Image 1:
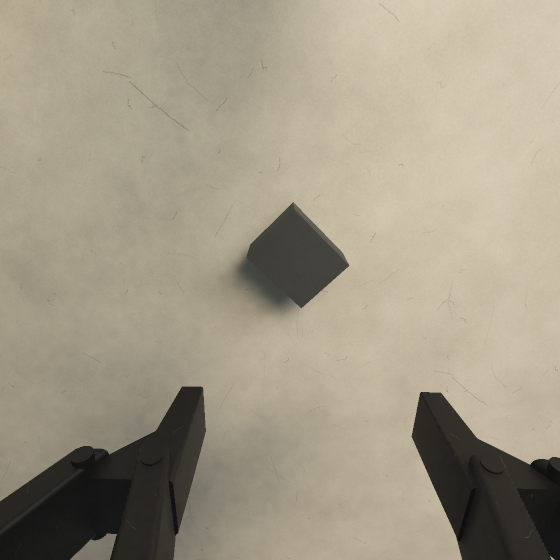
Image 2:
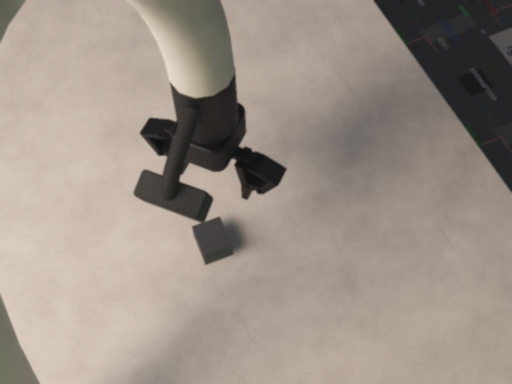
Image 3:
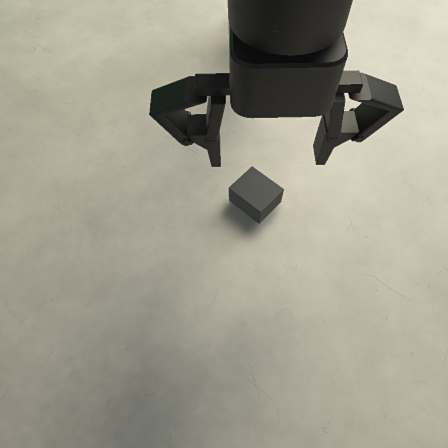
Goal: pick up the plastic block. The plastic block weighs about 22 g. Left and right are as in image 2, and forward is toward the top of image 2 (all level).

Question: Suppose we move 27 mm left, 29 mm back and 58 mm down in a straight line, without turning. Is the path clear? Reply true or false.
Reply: true
